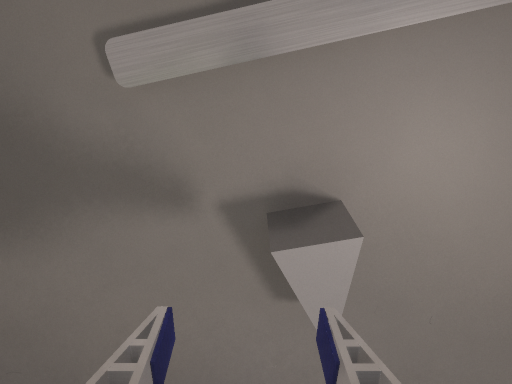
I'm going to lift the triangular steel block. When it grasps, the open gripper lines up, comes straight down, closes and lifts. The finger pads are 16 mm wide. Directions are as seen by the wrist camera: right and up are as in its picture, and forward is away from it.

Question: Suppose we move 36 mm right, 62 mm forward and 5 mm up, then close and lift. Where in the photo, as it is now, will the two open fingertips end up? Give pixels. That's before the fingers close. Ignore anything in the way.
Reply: (266, 268) and (360, 269)

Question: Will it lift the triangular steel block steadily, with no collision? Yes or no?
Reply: Yes

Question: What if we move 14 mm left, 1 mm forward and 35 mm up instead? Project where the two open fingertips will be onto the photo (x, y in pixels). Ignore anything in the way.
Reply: (137, 228) and (280, 230)

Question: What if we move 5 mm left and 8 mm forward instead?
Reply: (166, 314) and (300, 315)
